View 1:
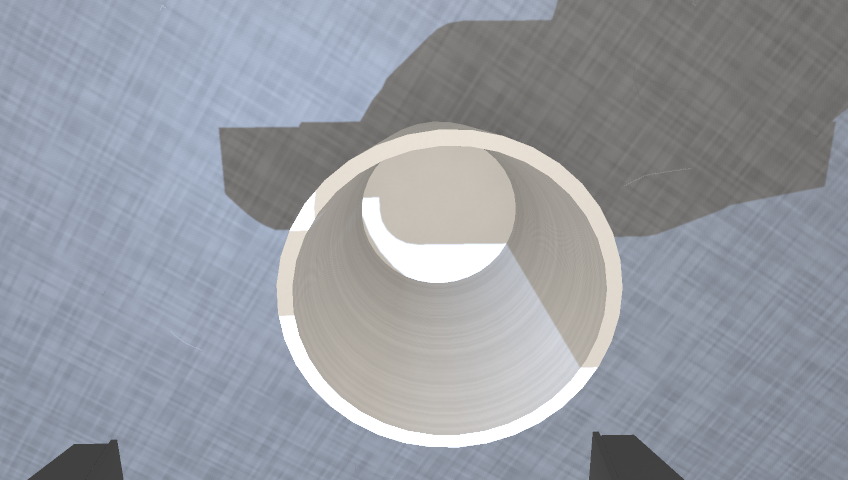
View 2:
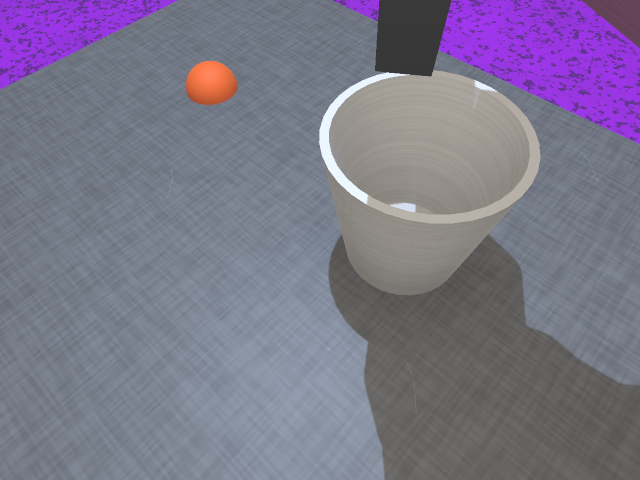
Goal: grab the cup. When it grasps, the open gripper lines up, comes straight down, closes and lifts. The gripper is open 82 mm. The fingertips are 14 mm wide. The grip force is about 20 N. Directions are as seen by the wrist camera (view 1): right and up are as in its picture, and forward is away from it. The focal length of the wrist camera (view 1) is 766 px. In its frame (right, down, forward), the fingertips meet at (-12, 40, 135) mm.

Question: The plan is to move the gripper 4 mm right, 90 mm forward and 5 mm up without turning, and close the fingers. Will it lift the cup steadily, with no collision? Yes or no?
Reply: No
